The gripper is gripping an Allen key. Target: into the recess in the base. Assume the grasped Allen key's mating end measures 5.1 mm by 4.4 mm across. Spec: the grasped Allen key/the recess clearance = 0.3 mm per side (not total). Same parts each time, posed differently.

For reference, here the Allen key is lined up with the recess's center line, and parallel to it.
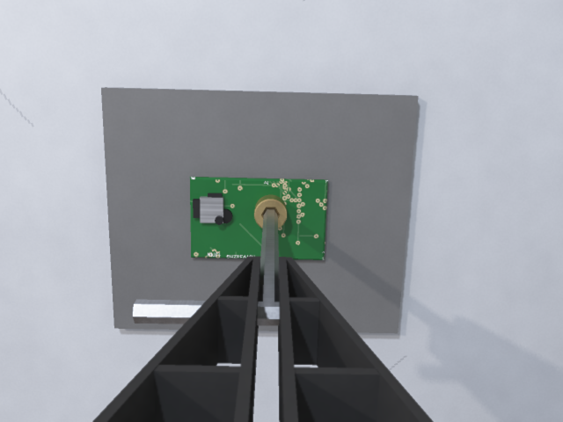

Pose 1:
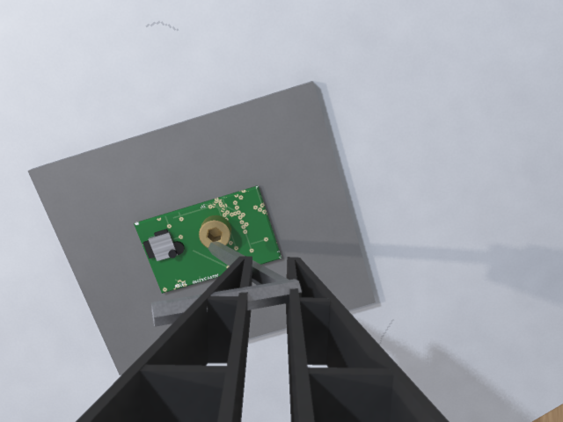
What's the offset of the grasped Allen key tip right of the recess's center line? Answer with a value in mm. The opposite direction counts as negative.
1
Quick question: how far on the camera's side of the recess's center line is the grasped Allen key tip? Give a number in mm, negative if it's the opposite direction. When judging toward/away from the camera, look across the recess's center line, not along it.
0
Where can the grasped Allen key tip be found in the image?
(214, 247)

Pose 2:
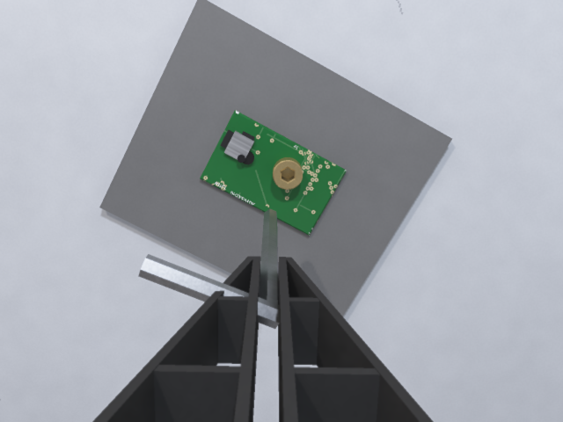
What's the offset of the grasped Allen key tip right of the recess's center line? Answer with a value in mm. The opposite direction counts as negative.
-6
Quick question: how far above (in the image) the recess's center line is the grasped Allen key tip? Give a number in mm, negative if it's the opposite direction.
-11
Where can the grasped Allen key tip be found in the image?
(270, 215)

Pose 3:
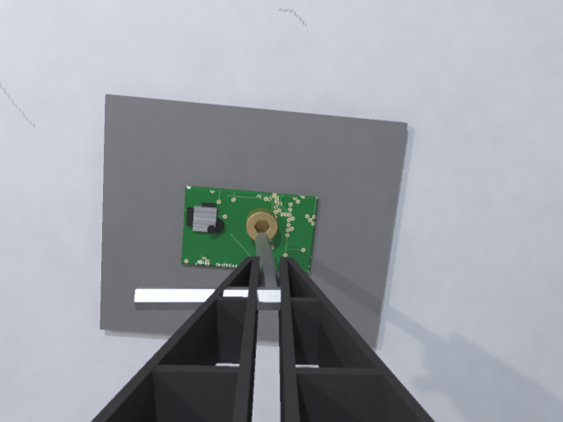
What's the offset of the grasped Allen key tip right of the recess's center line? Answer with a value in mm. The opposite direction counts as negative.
0
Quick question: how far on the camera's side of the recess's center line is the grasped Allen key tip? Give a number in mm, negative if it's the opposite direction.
-2
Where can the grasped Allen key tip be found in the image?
(262, 238)

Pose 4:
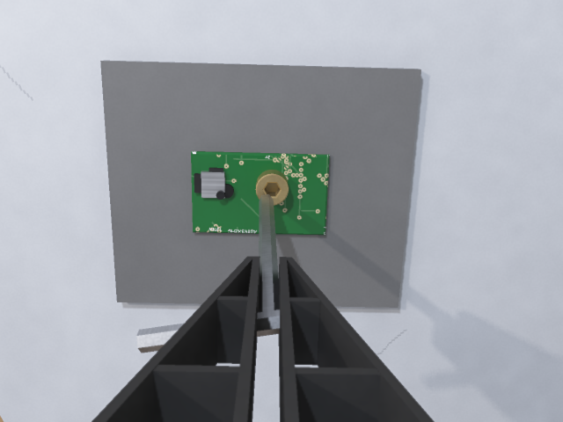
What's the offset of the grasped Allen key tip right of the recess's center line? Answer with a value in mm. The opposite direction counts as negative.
-2
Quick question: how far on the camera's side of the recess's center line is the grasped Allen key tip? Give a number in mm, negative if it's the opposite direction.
-3
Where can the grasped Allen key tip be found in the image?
(266, 200)

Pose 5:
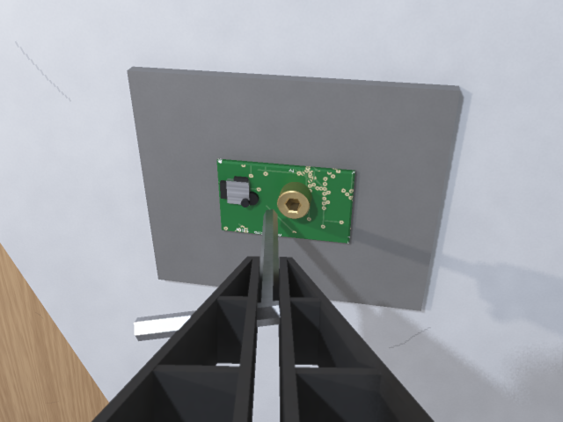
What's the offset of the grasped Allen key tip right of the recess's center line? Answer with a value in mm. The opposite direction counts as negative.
-7
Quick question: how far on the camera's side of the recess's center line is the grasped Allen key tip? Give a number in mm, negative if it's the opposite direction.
-5
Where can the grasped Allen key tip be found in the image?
(270, 215)

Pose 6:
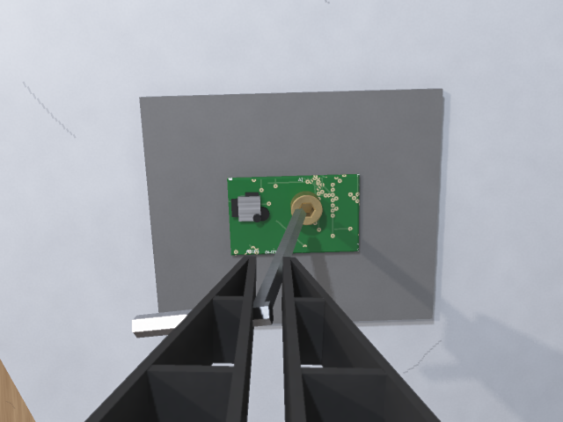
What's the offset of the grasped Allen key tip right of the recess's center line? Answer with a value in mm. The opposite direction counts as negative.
-3
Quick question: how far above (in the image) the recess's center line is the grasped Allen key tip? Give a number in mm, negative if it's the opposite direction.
1
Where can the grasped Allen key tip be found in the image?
(299, 214)

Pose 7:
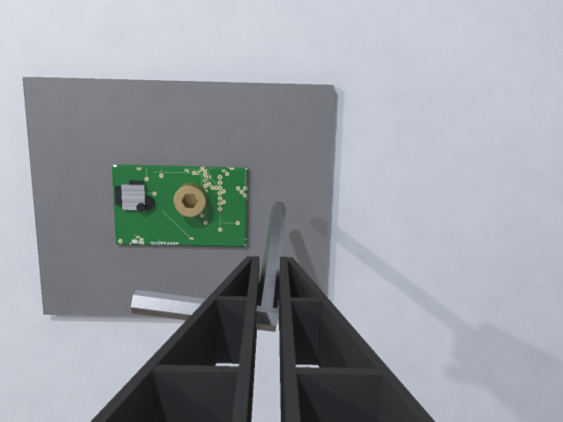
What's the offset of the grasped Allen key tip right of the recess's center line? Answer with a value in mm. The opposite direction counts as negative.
33
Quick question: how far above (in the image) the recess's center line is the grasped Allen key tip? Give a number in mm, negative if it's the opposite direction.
-1
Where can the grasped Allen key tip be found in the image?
(278, 207)
